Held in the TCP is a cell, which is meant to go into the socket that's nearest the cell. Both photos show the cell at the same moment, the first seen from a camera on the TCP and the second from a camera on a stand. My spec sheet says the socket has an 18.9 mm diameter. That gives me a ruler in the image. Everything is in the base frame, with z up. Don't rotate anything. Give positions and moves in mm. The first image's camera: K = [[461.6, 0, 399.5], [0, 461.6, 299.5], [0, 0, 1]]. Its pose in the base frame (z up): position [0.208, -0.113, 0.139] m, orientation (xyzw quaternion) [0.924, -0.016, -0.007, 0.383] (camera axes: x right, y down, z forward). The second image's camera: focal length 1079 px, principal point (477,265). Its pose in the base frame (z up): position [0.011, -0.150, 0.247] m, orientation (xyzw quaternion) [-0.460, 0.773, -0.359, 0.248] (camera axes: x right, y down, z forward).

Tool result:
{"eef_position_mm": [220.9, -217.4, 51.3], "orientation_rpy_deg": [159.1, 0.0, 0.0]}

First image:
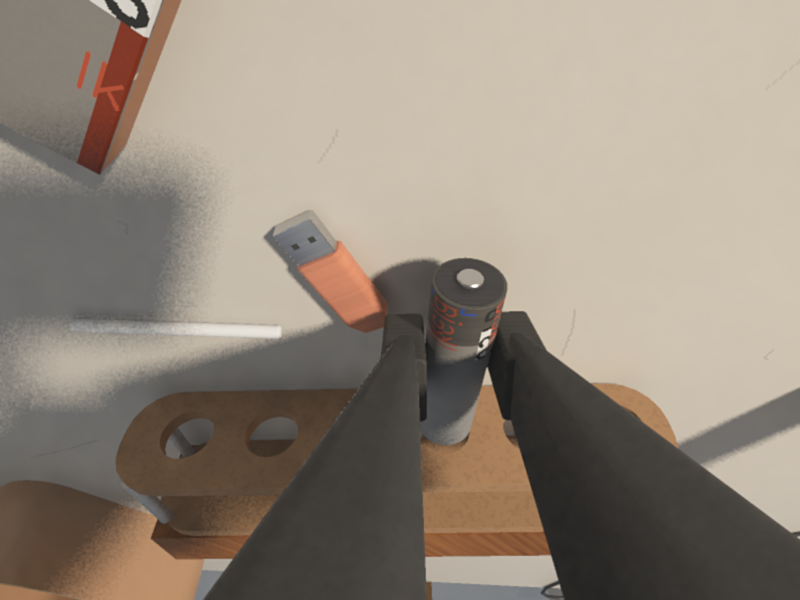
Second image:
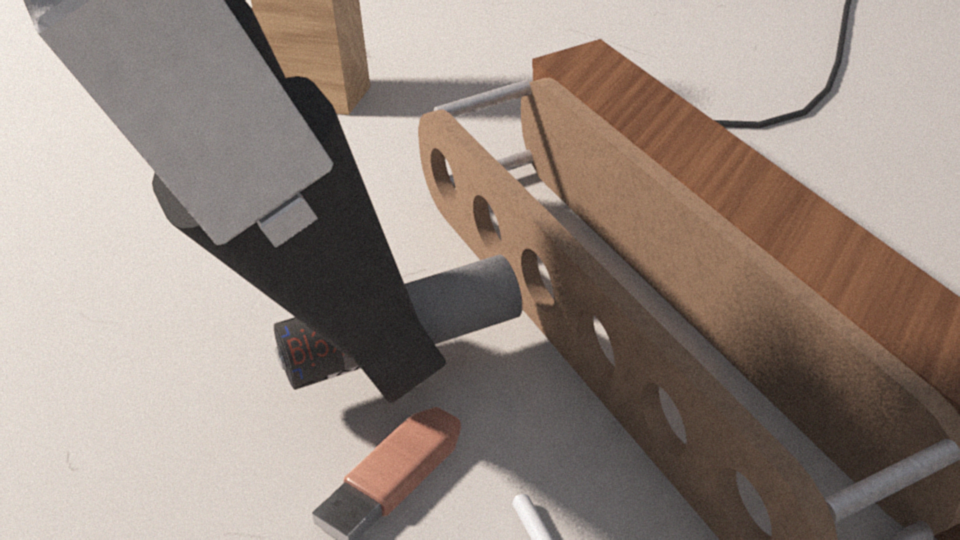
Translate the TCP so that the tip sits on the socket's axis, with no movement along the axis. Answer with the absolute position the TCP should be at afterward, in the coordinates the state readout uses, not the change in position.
[220.8, -217.4, 49.7]
